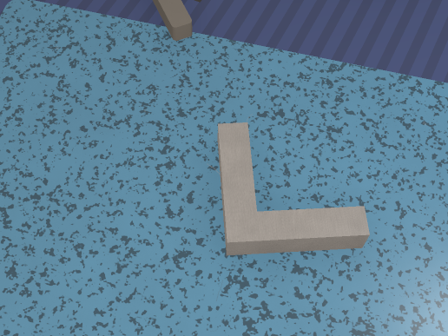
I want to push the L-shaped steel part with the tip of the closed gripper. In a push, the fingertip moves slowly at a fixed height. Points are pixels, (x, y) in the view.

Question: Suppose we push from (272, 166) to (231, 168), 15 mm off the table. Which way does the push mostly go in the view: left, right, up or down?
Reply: left

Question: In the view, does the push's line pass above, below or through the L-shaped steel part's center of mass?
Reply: Above it

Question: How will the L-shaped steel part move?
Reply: It slides, and turns counterclockwise by about 20° (seen from above).
